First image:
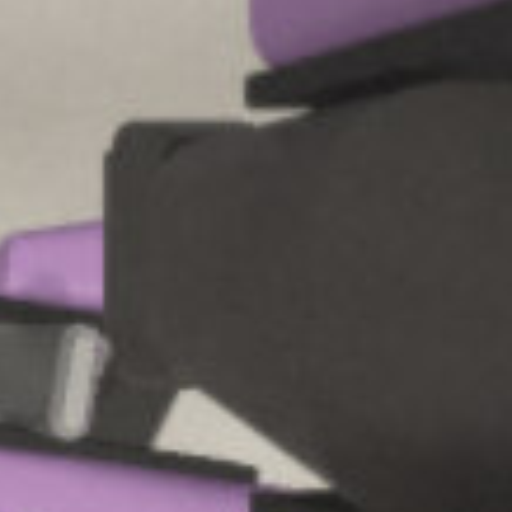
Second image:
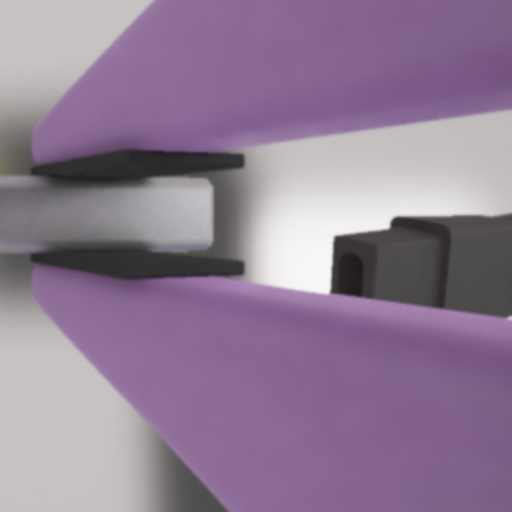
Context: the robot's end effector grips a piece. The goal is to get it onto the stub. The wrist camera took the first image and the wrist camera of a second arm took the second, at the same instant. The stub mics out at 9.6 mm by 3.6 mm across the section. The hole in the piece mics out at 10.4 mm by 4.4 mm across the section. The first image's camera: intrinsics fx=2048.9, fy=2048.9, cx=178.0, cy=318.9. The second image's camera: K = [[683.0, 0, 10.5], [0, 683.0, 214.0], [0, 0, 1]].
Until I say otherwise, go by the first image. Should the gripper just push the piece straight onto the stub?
No. Tilt the piece's back end 8 deg right and 4 deg up in the image, pivoting on its leading end. Twist it 10 deg clockwise, as seen from its back end. Shift the piece 11 mm down in the image. Then slide it straight on.
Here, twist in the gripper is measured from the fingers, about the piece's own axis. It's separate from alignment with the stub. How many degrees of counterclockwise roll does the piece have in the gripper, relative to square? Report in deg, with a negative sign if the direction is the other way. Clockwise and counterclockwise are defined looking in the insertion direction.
0
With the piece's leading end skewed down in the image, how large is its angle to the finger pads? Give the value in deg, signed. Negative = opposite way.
-3
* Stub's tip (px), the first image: [78, 382]
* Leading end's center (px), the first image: [158, 246]
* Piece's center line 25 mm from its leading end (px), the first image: [224, 259]
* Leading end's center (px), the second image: [349, 287]
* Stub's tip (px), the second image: [209, 214]
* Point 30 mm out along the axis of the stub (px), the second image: [403, 214]
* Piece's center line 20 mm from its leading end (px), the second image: [452, 271]
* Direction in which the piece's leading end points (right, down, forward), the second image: [-0.94, 0.09, -0.33]
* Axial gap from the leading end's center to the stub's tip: 23 mm
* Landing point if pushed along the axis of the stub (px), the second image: [202, 291]
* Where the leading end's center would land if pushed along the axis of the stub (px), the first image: [77, 255]
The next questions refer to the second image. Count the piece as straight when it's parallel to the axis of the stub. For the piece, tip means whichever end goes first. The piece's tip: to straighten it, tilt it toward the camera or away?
Away, by 7°.
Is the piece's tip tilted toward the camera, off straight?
Yes.
